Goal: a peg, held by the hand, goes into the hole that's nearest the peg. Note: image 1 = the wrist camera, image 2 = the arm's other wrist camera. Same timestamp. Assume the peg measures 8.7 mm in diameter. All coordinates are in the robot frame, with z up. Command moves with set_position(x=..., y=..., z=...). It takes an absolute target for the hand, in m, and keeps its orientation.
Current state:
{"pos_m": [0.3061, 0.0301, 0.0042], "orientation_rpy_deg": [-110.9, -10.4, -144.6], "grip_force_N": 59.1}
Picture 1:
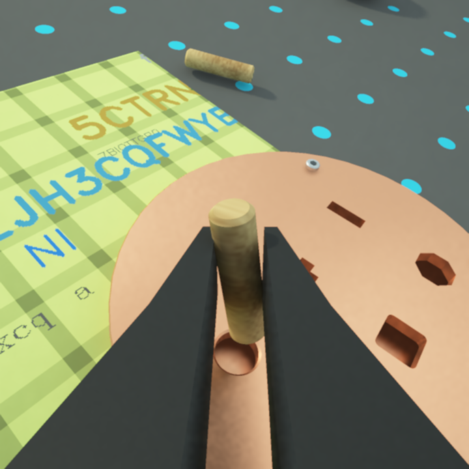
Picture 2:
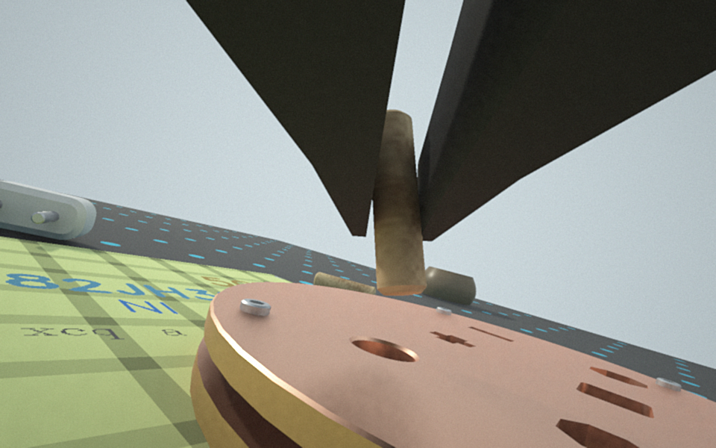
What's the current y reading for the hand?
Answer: 0.0301
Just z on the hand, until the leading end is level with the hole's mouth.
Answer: set_position(x=0.3061, y=0.0301, z=-0.0056)
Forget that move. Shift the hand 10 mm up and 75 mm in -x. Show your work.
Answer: Now at [0.3061, 0.0301, 0.0042]
Move by [-0.0750, 0.0000, 0.0100]
x: 0.3061 - 0.0750 = 0.2311
y: 0.0301 + 0.0000 = 0.0301
z: 0.0042 + 0.0100 = 0.0142
Answer: set_position(x=0.2311, y=0.0301, z=0.0142)
